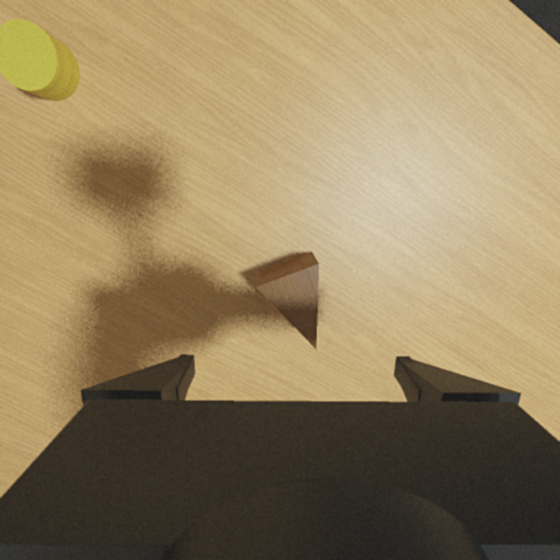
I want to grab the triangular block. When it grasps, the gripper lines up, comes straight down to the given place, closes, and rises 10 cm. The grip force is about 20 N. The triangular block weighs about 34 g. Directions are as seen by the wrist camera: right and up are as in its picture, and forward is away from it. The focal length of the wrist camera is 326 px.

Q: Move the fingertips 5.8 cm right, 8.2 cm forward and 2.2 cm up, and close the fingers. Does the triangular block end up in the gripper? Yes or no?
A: No

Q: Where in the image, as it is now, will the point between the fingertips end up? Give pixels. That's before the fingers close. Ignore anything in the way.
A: (368, 306)

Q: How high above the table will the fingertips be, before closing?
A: 2.3 cm

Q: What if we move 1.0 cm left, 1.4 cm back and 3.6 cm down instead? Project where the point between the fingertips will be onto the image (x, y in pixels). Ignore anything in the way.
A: (274, 453)

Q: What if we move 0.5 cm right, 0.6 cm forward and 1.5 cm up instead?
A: (303, 332)

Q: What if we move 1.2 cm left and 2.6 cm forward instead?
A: (271, 353)

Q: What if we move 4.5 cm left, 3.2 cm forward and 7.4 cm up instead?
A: (216, 225)
